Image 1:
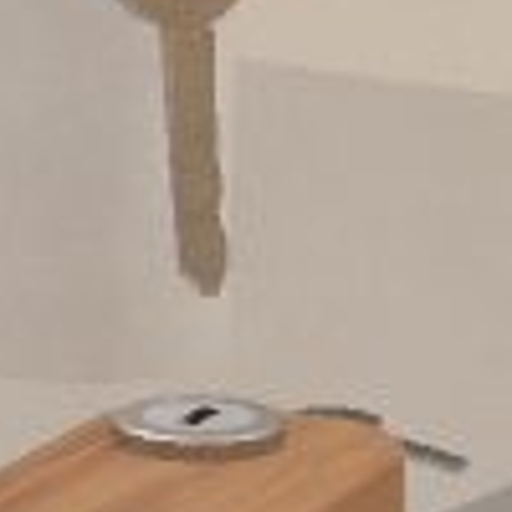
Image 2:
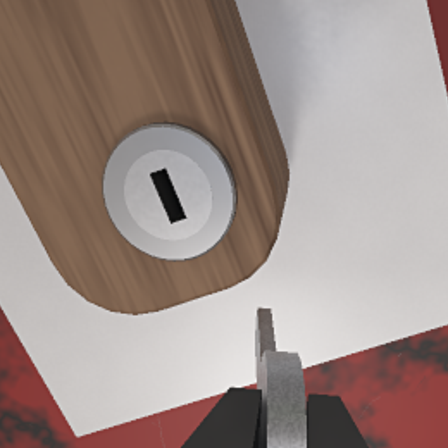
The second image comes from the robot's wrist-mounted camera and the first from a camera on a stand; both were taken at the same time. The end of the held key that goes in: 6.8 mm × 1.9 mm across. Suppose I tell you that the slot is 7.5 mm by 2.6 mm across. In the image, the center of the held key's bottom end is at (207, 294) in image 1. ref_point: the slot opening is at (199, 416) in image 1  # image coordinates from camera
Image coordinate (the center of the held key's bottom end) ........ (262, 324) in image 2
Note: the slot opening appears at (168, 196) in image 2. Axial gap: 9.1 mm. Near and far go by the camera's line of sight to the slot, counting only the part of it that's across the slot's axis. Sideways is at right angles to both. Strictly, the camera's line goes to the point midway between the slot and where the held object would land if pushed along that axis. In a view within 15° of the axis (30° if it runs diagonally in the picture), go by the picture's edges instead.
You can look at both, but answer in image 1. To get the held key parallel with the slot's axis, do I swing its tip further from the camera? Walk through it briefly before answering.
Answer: If it were straight, the held key would be seen about 77° from end-on
It's seen about 80° from end-on
Its tail end leans 80 - 77 = 3° further from the camera, so its tip points nearer to the camera
Final answer: Yes
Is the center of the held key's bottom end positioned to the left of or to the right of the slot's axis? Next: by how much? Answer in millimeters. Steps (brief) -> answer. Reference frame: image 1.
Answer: Tip at (207, 294), slot at (199, 416)
Gap along the axis ≈ 9.1 mm
Pushed straight in, it lands at (206, 369)
Its miss has a component of 6.0 px to the right
Scale that way ≈ 8.66 px/mm
Offset = 6.0 / 8.66 = 0.7 mm
Final answer: 0.7 mm right
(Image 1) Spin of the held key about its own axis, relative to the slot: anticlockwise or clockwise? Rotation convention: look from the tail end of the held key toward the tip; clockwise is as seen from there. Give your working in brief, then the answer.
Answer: Across its tip, its midline runs from (201, 296) to (214, 293)
Matched to the slot, that would run from (204, 296) to (211, 292)
So it's rolled about 24° clockwise
Final answer: Clockwise
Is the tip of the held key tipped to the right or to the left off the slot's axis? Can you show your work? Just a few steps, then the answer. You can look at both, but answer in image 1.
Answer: Tip at (207, 294)
30 mm back along its center line: (187, 42)
If it were straight, that would be at (212, 43)
The difference has a component of 25.1 px to the left
At about 8.57 px/mm, that's 25.1 / 8.57 = 2.9 mm
Its tail end leans asin(2.9 / 30) = 6° that way, so its tip points to the right
Final answer: Right
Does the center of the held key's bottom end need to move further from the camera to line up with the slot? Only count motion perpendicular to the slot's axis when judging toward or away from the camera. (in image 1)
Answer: No
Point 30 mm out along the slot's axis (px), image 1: (204, 154)
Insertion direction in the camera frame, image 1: [-0.02, 0.98, 0.18]
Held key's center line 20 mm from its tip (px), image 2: (266, 378)
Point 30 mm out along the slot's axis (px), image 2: (113, 249)
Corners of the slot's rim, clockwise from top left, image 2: (149, 173), (165, 167), (187, 218), (170, 223)
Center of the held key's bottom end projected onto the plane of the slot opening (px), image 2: (266, 303)
